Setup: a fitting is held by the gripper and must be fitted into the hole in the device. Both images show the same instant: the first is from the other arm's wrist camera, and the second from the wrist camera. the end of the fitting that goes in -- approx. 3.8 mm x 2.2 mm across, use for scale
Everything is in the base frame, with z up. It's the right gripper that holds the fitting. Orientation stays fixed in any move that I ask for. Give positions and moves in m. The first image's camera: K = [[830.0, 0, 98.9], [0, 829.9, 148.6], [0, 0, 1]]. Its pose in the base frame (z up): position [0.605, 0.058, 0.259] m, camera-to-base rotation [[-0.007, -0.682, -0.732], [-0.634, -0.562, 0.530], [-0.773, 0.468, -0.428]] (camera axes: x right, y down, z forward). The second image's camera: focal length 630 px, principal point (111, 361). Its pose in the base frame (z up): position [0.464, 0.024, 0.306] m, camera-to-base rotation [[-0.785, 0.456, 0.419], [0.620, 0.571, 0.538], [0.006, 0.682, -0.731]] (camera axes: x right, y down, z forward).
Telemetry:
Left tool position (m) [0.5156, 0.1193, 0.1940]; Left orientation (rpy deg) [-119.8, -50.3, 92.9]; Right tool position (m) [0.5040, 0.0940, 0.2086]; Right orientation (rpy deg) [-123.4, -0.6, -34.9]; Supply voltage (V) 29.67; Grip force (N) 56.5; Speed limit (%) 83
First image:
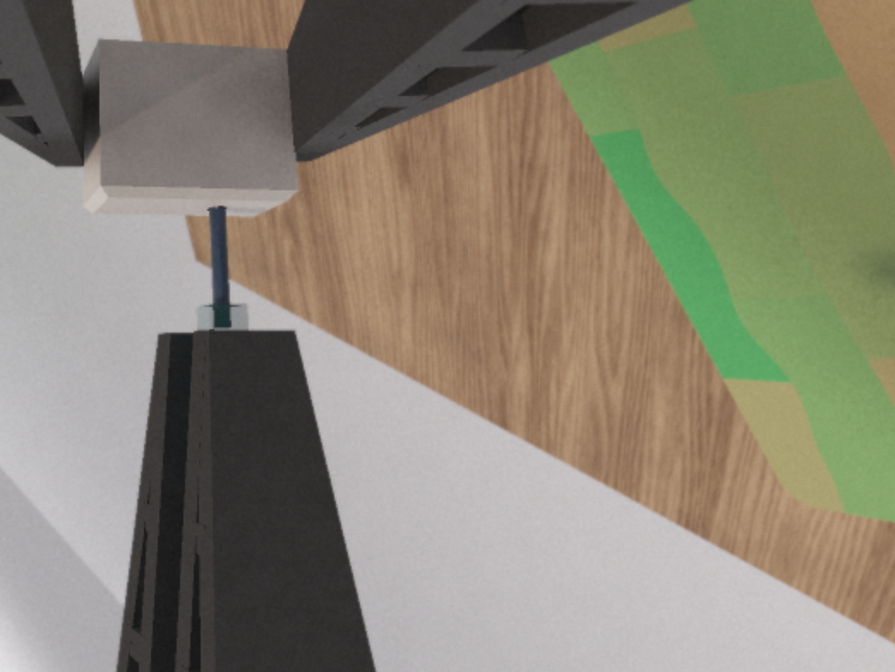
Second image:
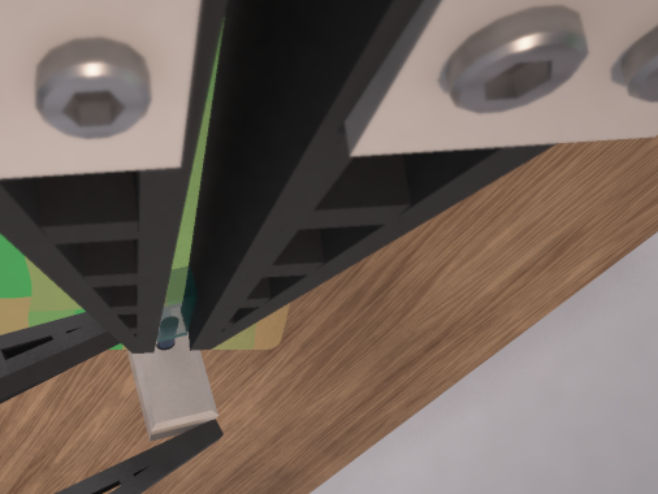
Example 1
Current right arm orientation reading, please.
[-123.4, -0.6, -34.9]
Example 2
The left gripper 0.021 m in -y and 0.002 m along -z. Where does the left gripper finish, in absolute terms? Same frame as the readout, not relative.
[0.5156, 0.0983, 0.1920]
